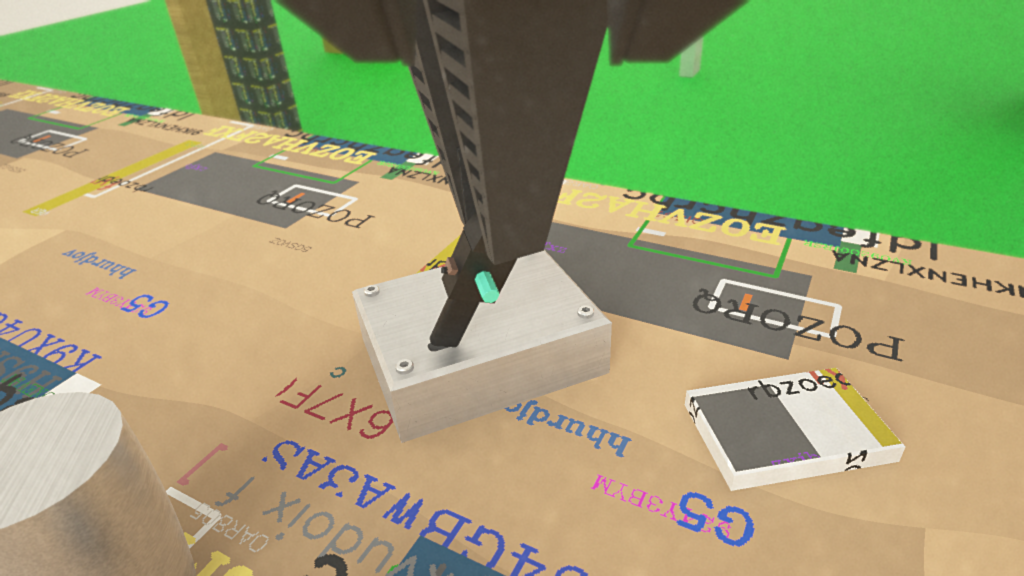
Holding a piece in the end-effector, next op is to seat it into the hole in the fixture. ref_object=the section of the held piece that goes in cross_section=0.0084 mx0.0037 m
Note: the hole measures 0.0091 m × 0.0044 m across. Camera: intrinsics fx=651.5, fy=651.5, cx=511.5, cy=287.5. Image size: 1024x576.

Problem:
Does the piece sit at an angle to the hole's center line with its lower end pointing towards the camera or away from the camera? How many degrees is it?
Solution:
7 deg away
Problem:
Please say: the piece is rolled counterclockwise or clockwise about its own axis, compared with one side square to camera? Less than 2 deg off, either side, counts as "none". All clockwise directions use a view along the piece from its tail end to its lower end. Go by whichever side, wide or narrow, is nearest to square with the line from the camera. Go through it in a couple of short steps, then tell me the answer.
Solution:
Across its lower end, its midline runs from [430, 341] to [457, 343]
Square to the camera, that would run from [430, 335] to [456, 348]
So it's rolled about 31° counterclockwise
Final answer: Counterclockwise
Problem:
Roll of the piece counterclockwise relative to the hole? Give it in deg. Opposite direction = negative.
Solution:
-3
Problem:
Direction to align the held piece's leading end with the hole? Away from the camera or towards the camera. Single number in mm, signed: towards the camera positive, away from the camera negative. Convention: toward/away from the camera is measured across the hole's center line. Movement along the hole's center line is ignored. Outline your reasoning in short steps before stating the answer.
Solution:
Lower end at [443, 342], hole at [443, 343]
Gap along the axis ≈ 2.2 mm
Pushed straight in, it lands at [444, 348]
Its miss has a component of 4.9 px towards the camera
Scale that way ≈ 2.28 px/mm
Offset = 4.9 / 2.28 = 2.1 mm
Final answer: -2.1
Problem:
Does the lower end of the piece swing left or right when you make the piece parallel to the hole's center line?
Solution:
Right
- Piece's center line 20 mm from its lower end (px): [469, 287]
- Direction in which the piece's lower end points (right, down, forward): [-0.39, 0.74, 0.54]
